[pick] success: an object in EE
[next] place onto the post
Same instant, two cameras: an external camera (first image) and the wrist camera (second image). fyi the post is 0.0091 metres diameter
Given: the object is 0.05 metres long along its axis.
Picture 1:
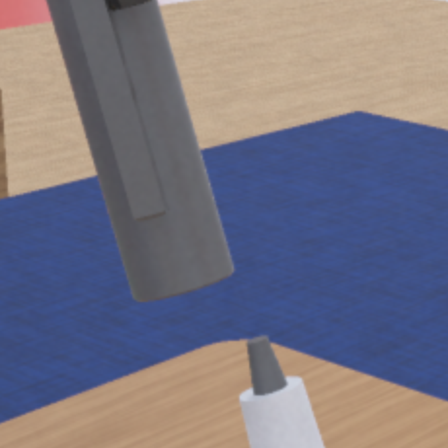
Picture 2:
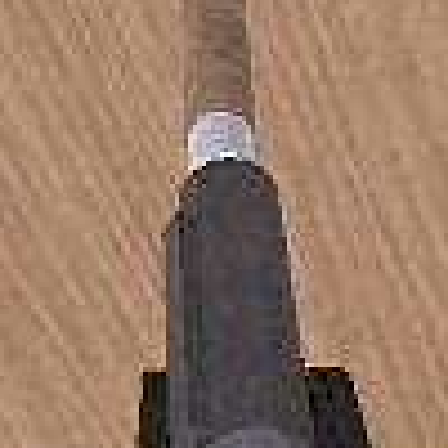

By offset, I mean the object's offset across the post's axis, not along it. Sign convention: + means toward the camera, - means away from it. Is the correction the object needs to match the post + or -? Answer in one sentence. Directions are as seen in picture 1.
The correction is -.
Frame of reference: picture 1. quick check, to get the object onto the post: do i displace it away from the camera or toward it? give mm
away from the camera, 2 mm
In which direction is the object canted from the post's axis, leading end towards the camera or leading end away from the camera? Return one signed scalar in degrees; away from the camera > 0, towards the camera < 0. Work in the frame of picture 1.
-1.4
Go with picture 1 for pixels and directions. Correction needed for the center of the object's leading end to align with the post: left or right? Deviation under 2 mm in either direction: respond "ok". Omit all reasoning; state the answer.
right
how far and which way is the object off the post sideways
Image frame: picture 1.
7 mm left
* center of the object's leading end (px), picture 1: [184, 285]
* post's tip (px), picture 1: [256, 339]
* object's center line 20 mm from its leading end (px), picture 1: [139, 129]
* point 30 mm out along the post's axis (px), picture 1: [192, 110]
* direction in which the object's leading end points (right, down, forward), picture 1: [0.25, 0.96, 0.13]
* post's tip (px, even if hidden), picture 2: [223, 204]
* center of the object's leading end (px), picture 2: [228, 199]
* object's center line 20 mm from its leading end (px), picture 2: [238, 295]
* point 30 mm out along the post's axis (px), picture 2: [230, 345]
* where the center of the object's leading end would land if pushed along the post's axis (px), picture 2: [226, 159]
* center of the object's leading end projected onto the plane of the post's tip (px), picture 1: [205, 358]
